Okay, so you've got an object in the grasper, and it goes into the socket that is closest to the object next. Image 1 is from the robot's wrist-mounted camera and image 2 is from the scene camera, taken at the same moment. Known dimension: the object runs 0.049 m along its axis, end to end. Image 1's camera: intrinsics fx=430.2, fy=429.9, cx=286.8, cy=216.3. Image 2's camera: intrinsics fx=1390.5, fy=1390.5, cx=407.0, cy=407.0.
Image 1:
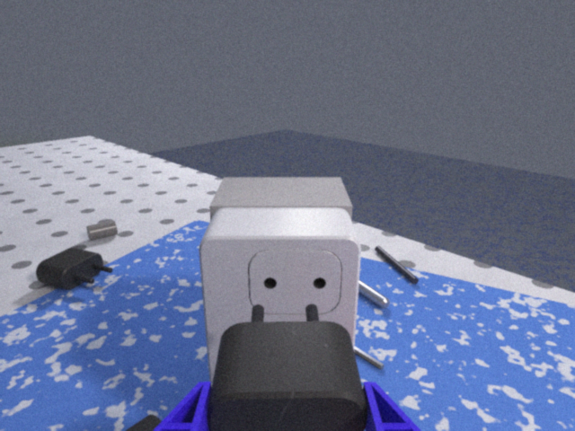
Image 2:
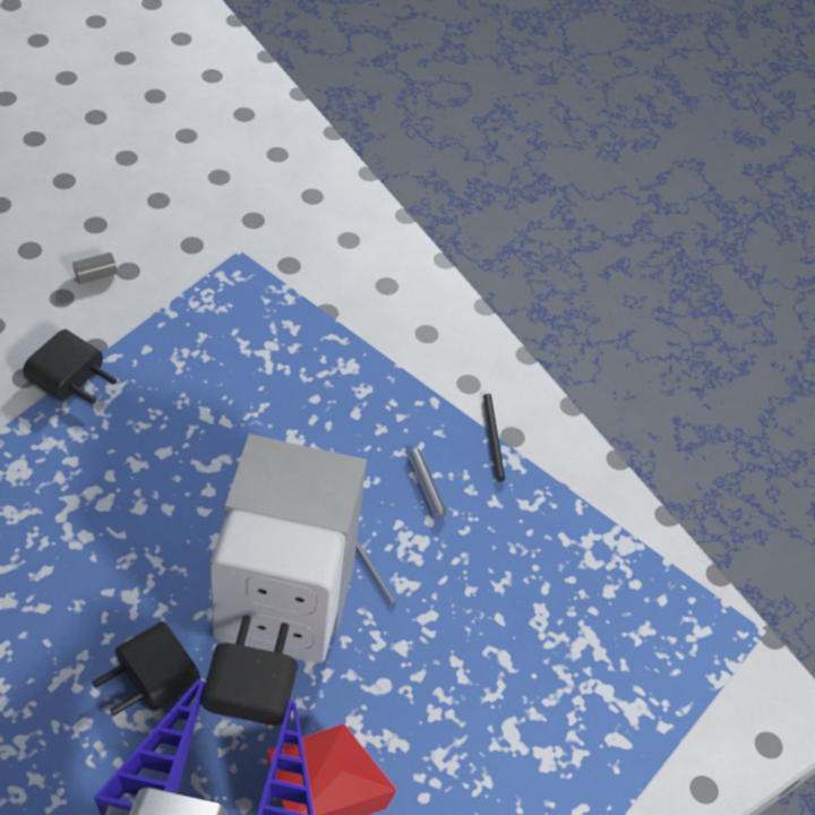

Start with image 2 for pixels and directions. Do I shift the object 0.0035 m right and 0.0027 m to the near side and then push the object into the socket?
No. Swing the object's back end 3° to the near side, pivoting on its tip. Then make that move, and guide it straight in.
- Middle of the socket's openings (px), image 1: [294, 283]
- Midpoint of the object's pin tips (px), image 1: [284, 308]
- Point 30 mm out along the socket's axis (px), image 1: [296, 330]
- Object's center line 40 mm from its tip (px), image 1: [287, 397]
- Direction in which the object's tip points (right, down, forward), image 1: [-0.02, -0.41, 0.91]
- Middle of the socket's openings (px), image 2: [280, 595]
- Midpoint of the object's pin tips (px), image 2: [266, 620]
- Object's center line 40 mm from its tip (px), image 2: [246, 696]
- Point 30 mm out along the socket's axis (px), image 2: [265, 649]
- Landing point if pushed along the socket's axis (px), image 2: [273, 596]
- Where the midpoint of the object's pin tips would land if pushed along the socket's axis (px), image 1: [285, 288]
